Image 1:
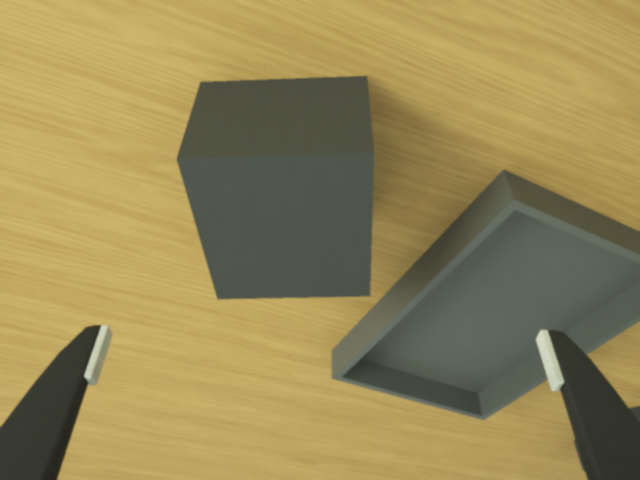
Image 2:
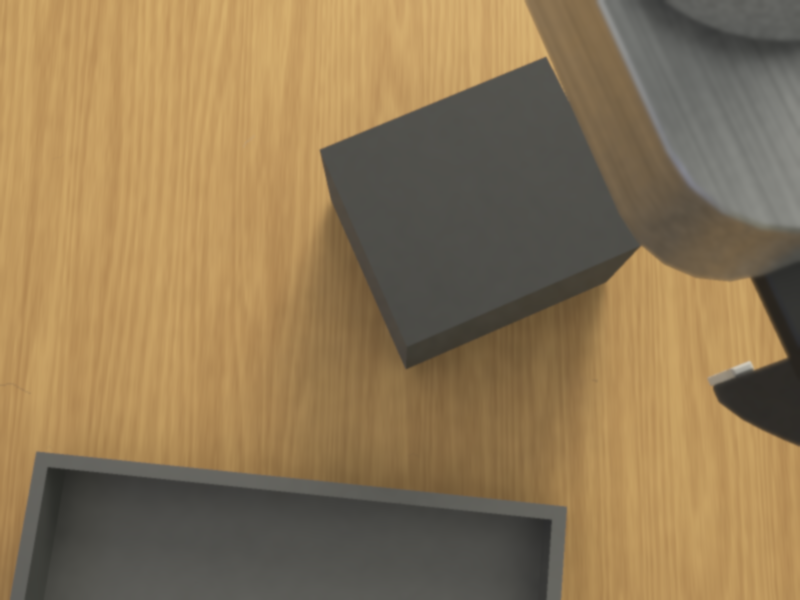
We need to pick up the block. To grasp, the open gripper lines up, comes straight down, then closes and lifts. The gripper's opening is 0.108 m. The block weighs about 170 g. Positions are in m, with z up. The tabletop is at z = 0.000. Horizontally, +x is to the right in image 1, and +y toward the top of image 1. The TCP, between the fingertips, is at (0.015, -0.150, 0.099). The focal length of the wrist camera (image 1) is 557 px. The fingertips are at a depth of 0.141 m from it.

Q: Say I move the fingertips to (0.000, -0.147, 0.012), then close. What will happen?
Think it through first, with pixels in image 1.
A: Open fingertips: (135, 122) and (435, 124)
Their height above the table: 0.012 m
Way in: clear.
The fingers overlap it by 0.034 m from their tips.
Width at the pads: 0.060 m
Once gripped, the pads press on it head-on.
Weight: about 170 g
Center of mass: (288, 193), 0.024 m horizontally from the middle of where it's gripped
The pads can hold that.
Answer: It's held firmly, and lifts cleanly.

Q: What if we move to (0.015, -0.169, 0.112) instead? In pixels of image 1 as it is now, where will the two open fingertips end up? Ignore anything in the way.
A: (118, 410) and (529, 415)

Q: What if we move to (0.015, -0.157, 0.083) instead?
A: (133, 294) and (516, 298)

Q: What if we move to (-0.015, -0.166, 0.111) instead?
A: (1, 399) and (416, 404)

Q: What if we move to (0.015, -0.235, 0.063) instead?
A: (191, 376) and (456, 379)

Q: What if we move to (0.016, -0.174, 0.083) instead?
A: (150, 330) and (504, 334)

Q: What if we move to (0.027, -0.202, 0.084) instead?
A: (199, 381) and (518, 385)
